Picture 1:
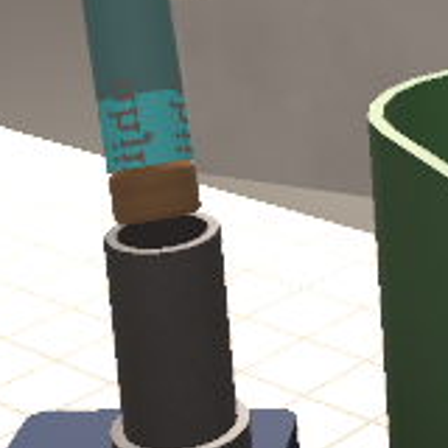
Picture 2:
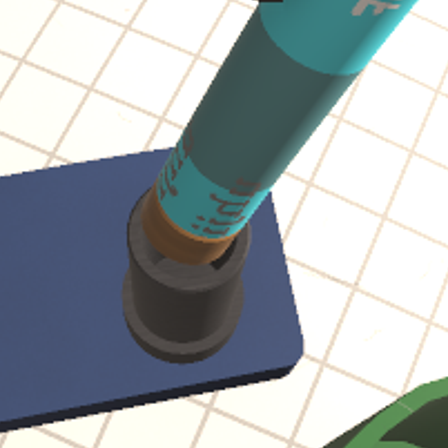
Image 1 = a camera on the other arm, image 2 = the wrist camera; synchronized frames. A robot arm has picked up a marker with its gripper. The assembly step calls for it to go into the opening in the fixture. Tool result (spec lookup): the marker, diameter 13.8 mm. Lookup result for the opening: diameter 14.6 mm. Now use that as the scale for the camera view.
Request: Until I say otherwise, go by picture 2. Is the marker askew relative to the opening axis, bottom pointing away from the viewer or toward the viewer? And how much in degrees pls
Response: toward, 14 deg
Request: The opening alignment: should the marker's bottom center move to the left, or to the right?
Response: right
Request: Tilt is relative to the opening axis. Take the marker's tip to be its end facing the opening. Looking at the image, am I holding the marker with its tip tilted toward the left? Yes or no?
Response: Yes
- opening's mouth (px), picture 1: (162, 231)
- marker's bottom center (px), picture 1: (158, 219)
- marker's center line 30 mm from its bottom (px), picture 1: (130, 33)
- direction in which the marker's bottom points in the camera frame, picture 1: [0.17, 0.98, -0.10]
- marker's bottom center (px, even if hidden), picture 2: (184, 226)
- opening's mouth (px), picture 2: (188, 231)
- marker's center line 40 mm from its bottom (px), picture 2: (303, 46)
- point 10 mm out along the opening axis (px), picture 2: (191, 207)
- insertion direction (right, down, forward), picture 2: [-0.23, 0.20, 0.95]
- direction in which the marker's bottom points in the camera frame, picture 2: [-0.49, 0.39, 0.78]
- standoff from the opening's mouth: 2.3 mm
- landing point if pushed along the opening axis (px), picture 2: (183, 231)
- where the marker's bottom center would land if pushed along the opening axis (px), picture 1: (160, 233)
